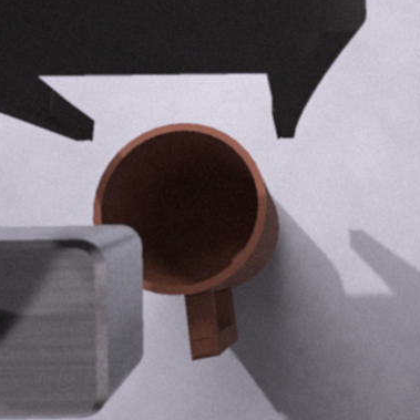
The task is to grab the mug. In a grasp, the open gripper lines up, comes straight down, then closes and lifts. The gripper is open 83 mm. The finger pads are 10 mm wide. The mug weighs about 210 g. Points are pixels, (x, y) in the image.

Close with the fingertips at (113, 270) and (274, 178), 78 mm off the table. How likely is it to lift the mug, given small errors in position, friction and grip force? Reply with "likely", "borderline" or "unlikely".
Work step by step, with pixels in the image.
Way in: clear.
The fingers overlap it by 15 mm from their tips.
Width at the pads: 73 mm
Once gripped, the pads press on it head-on.
Weight: about 210 g
Center of mass: (206, 231), 3 mm horizontally from the middle of where it's gripped
The pads can hold that.
Answer: likely
